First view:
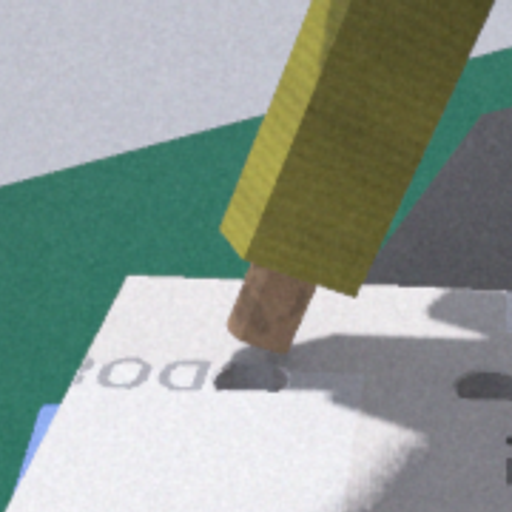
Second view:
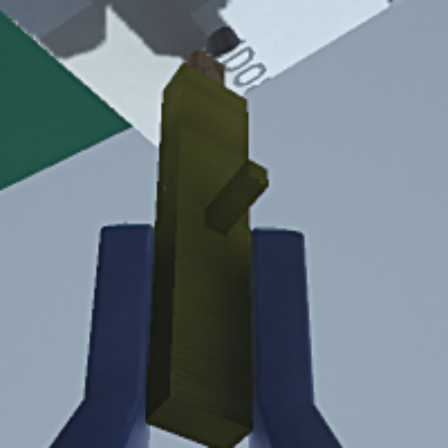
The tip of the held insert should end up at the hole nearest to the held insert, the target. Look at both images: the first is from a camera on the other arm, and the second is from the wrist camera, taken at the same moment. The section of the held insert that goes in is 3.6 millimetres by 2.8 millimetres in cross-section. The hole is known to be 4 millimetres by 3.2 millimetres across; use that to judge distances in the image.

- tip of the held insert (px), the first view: (256, 339)
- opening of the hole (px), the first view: (250, 378)
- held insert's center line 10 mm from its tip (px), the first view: (330, 168)
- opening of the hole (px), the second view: (224, 42)
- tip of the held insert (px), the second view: (205, 65)
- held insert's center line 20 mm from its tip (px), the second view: (203, 212)
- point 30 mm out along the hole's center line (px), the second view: (347, 326)
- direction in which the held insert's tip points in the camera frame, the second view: [-0.01, -0.84, 0.55]
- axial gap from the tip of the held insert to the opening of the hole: 1.0 mm
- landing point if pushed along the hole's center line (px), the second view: (202, 56)
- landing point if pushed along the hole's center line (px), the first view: (258, 356)
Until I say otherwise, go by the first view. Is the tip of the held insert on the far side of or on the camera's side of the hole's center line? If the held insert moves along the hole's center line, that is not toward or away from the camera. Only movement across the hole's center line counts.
far side
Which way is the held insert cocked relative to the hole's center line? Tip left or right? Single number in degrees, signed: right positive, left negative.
-28
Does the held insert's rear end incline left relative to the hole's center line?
no
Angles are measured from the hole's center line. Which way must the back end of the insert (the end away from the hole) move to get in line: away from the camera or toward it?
Toward it
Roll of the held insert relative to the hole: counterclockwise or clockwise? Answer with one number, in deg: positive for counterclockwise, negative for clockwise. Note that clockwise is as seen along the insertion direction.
29
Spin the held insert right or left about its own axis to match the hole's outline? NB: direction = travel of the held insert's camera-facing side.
left
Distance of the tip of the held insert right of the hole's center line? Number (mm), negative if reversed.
0.5
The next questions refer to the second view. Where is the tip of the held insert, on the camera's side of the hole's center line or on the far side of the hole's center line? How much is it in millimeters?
0.4 mm to the far side
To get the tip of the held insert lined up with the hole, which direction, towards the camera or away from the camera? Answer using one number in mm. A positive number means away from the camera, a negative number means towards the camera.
-0.4
